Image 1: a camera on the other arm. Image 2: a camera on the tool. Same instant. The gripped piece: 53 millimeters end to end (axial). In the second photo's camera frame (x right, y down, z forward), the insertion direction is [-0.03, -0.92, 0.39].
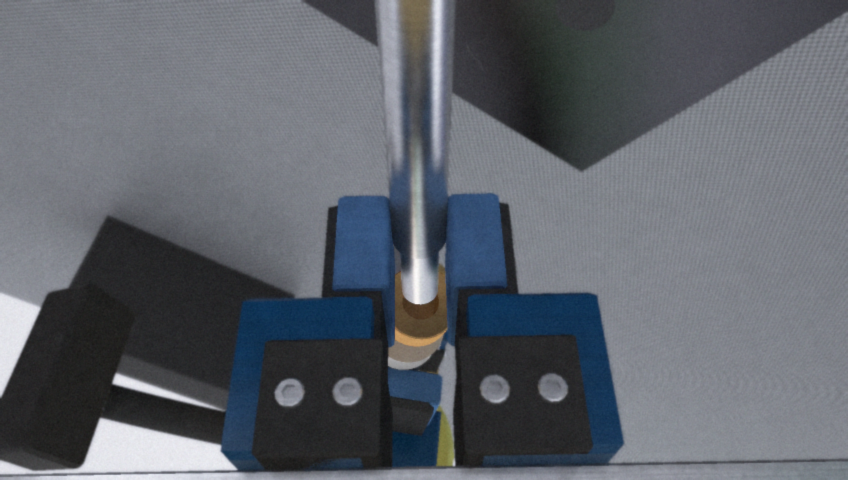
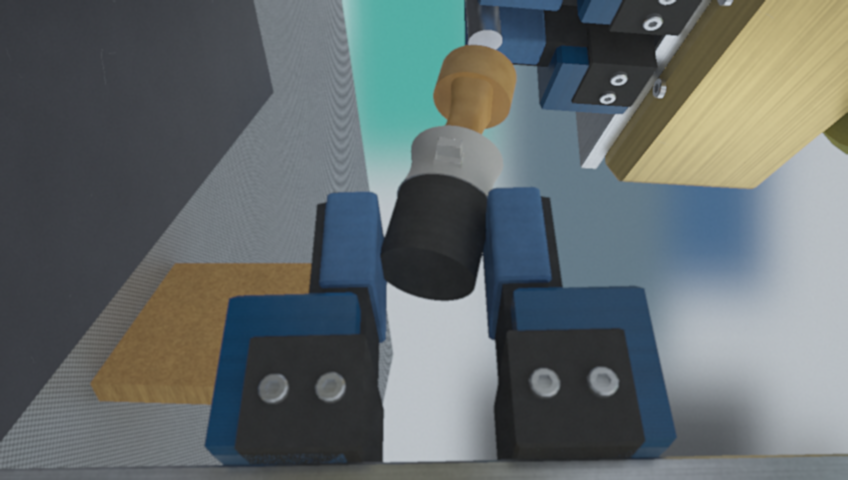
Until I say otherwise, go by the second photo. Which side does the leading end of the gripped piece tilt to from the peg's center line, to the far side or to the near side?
far side
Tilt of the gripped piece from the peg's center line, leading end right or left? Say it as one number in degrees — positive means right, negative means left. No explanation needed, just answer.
+14
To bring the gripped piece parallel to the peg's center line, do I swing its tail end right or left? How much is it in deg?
right, 14°
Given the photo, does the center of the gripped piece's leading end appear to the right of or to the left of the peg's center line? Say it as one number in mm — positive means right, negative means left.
-2.1
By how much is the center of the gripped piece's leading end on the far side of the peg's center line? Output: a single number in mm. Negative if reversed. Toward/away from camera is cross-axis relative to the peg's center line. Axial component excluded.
-0.4
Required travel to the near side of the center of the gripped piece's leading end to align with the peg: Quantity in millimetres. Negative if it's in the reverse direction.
-0.4
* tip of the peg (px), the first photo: [419, 288]
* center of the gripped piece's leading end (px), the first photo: [420, 301]
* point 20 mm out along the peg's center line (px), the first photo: [420, 332]
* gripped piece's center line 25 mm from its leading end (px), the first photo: [408, 325]
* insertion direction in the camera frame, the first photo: [-0.01, -0.59, -0.81]
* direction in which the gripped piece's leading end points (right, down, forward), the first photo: [0.13, -0.34, -0.93]
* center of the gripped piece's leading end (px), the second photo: [478, 74]
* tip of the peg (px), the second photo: [485, 41]
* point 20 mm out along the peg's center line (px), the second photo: [492, 115]
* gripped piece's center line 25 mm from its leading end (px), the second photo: [456, 158]
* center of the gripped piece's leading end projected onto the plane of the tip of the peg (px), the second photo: [476, 41]
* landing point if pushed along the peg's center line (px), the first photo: [420, 280]
